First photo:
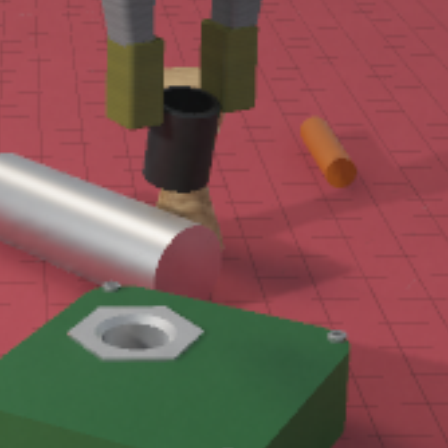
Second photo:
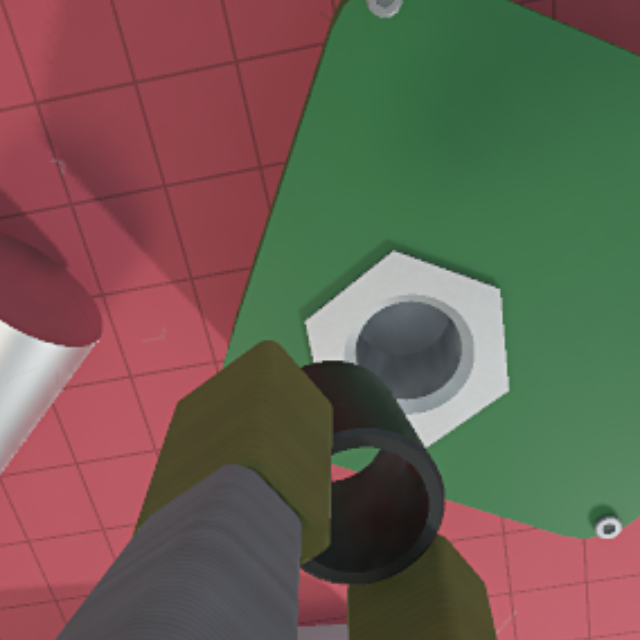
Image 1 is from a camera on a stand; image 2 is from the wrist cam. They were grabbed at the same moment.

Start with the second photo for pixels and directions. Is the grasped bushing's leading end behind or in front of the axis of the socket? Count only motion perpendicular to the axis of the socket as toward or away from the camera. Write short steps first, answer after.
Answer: The second photo: leading end at (329, 429), socket at (409, 356)
The first photo: leading end at (175, 175), socket at (135, 331)
Let g be the gap along the axis, d the offset away from the second photo's camera, and s the offset to the right in the second photo
s ≈ -12.6 mm
In the second photo it looks 7.5 mm out along the axis: 0.42 g + 0.9 d + 0.09 s = 7.5
In the first photo it looks 43.4 mm out along the axis: 0.9 g + 0.01 d - 0.43 s = 43.4
Solving: g = 42.3 mm, d = -10.2 mm
Final answer: in front
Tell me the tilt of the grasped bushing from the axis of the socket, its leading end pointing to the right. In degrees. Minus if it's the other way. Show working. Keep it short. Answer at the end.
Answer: Leading end at (329, 429)
20 mm back along its center line: (355, 497)
If it were straight, that would be at (327, 518)
The difference has a component of 29.5 px to the right
At about 9.14 px/mm, that's 29.5 / 9.14 = 3.2 mm
Its back end leans asin(3.2 / 20) = 9° that way, so its leading end points to the left
Final answer: -9
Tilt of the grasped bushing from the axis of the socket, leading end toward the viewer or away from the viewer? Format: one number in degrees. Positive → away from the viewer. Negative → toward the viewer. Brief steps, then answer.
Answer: Leading end at (329, 429)
20 mm back along its center line: (355, 497)
If it were straight, that would be at (327, 518)
The difference has a component of 17.1 px toward the viewer
At about 7.58 px/mm, that's 17.1 / 7.58 = 2.3 mm
Its back end leans asin(2.3 / 20) = 7° that way, so its leading end points away from the viewer
Final answer: 7
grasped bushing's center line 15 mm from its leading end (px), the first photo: (182, 128)
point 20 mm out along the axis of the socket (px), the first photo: (136, 266)
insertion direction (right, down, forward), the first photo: [0.01, 0.93, 0.37]
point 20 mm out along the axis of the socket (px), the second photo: (417, 410)
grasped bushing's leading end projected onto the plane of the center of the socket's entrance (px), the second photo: (332, 307)
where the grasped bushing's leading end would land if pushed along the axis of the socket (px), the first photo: (172, 313)
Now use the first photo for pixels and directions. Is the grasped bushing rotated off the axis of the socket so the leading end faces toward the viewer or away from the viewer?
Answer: away
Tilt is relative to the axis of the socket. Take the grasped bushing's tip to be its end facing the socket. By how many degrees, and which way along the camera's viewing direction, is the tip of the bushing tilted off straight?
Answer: 9° away from the camera
